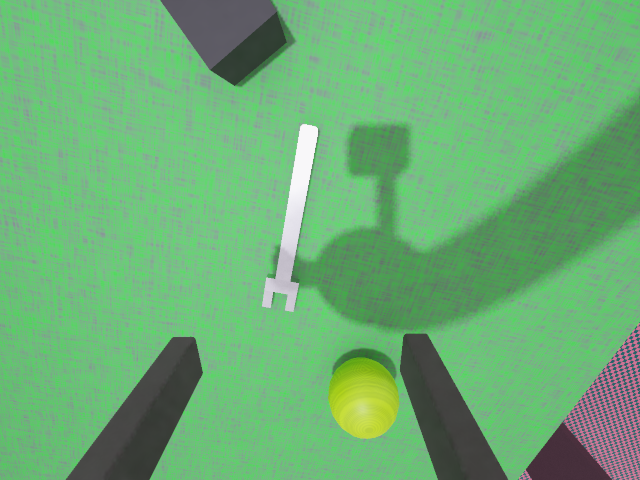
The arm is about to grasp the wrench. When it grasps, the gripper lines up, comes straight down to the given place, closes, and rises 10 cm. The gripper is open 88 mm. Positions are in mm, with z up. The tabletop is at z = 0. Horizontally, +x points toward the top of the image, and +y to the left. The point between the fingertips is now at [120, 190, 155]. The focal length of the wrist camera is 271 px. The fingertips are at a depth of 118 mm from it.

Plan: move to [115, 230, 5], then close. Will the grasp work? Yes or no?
Yes

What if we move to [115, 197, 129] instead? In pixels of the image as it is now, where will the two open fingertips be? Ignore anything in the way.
[209, 326] and [374, 323]

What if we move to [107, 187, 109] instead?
[239, 317] and [383, 314]

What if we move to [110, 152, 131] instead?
[293, 336] and [459, 333]

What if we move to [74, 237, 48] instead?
[204, 305] and [306, 303]

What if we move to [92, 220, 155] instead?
[145, 403] and [331, 400]

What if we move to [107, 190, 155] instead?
[204, 378] and [398, 375]

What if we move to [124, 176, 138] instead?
[240, 322] and [420, 320]

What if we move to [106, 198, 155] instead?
[187, 380] and [380, 377]
